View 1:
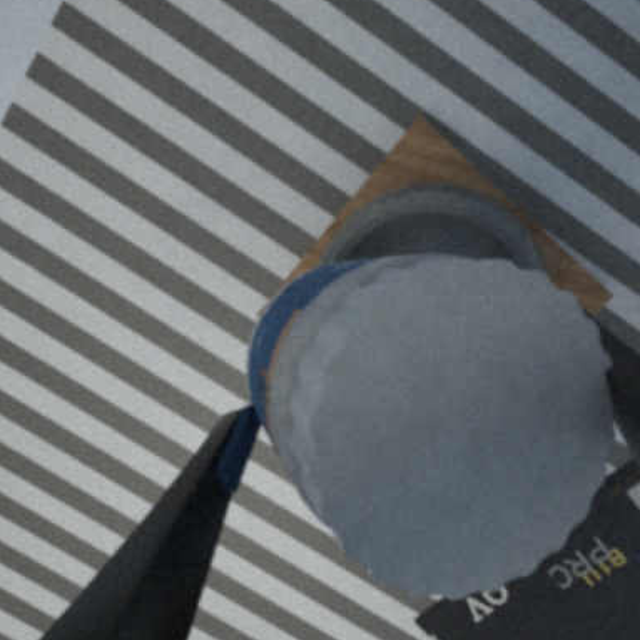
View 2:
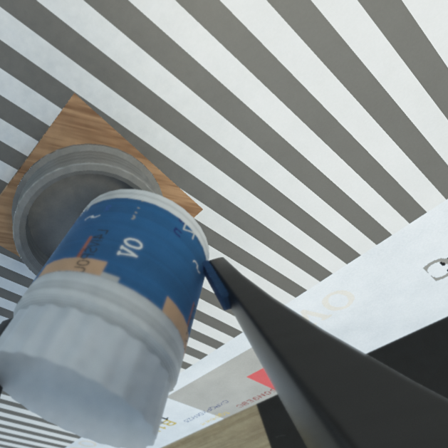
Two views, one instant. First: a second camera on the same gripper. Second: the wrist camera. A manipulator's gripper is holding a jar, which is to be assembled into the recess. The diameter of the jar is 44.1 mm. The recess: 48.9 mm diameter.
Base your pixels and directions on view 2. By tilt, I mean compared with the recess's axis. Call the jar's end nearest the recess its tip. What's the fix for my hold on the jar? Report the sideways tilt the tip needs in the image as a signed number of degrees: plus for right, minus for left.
-26.3°
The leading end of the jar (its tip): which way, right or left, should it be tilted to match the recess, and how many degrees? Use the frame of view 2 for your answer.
Left, 26.3°
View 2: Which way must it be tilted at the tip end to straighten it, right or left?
left
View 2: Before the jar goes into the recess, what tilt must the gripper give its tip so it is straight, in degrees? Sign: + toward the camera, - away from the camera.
-5.6°
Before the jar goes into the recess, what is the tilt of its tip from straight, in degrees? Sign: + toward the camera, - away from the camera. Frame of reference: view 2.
+5.6°
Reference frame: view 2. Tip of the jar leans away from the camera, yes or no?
No
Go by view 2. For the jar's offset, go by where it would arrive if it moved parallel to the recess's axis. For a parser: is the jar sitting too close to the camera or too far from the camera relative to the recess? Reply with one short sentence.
It is too close to the camera.
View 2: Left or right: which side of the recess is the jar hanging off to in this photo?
right
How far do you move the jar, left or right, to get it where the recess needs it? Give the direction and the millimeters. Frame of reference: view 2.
17.8 mm left
